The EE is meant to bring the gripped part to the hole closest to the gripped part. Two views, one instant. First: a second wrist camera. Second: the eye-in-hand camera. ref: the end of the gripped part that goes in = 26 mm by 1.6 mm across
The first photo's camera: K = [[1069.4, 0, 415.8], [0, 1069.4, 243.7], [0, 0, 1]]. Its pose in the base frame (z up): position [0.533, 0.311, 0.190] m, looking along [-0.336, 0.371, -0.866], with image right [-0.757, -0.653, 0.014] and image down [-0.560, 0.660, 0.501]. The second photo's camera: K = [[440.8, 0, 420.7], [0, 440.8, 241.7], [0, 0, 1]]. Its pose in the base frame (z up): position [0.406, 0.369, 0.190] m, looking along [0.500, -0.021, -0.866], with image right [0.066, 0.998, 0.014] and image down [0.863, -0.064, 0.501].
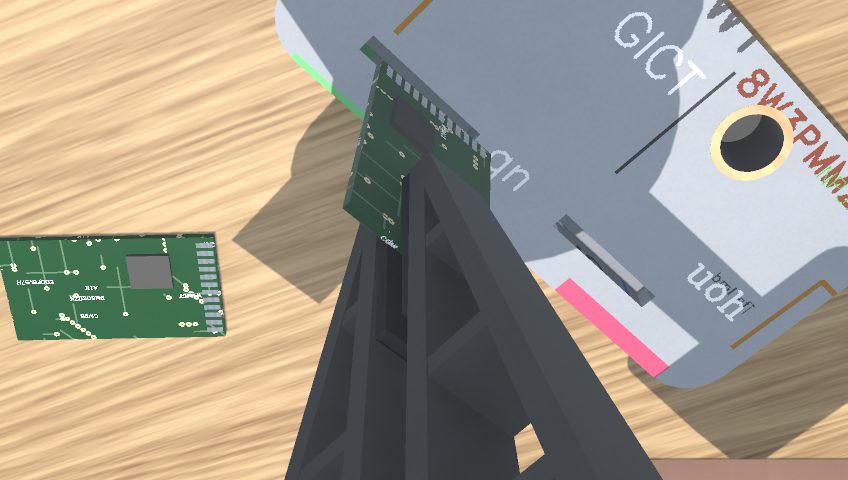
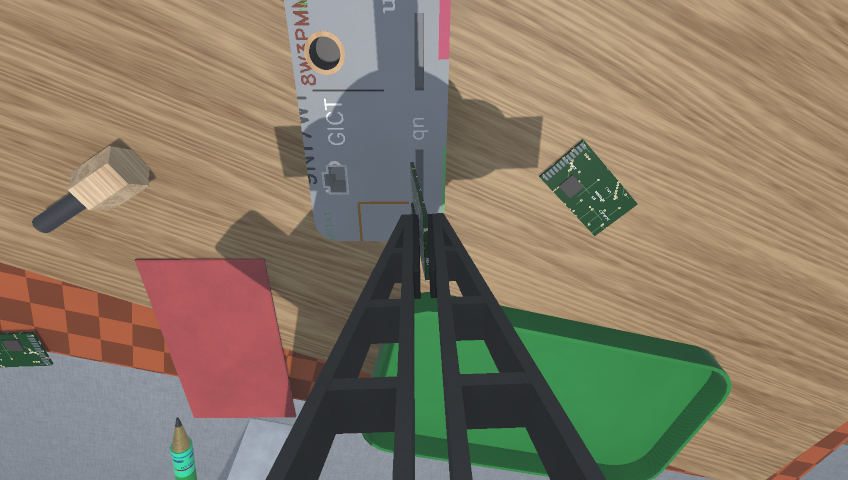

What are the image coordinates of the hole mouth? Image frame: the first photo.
(421, 92)

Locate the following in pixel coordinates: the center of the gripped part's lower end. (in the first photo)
(434, 110)

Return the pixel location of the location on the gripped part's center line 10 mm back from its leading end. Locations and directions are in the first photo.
(431, 136)

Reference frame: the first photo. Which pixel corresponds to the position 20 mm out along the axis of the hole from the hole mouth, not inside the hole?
(423, 137)

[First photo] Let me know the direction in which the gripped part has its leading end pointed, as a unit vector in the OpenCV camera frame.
[0.07, -0.55, 0.83]

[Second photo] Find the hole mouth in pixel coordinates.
(419, 179)

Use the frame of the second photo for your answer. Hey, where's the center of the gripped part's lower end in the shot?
(412, 190)

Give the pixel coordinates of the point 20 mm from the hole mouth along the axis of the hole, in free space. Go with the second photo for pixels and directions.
(420, 197)

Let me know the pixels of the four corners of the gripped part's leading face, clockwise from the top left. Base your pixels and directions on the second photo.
(409, 162), (413, 161), (416, 217), (412, 217)

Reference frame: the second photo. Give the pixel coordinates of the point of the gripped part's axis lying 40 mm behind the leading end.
(423, 238)

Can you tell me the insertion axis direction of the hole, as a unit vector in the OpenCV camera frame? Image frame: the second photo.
[-0.01, -0.50, 0.87]

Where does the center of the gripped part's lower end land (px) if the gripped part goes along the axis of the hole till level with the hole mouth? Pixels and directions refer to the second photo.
(413, 179)

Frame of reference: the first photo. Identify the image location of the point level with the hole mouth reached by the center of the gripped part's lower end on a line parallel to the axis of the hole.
(432, 82)

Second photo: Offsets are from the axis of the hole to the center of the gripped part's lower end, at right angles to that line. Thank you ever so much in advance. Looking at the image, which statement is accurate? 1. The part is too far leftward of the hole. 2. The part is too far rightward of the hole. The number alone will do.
1

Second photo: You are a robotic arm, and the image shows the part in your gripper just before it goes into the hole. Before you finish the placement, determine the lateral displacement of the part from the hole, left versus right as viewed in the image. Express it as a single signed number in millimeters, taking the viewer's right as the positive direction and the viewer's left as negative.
-3 mm

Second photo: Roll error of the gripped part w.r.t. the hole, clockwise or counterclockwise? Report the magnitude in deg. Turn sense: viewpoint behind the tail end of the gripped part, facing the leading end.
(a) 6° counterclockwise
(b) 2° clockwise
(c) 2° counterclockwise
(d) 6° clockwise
c

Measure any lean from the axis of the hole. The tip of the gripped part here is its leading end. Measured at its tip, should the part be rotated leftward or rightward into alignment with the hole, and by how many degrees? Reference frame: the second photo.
Rightward, 6°

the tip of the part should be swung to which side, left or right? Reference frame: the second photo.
right

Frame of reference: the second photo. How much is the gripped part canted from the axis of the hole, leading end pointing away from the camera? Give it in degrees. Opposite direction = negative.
-1

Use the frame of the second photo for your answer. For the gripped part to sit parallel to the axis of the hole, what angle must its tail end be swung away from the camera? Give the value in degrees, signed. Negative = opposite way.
-1

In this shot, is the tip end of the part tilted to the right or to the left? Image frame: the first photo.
It's tilted to the right.

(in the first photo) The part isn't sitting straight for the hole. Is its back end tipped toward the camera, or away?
Away
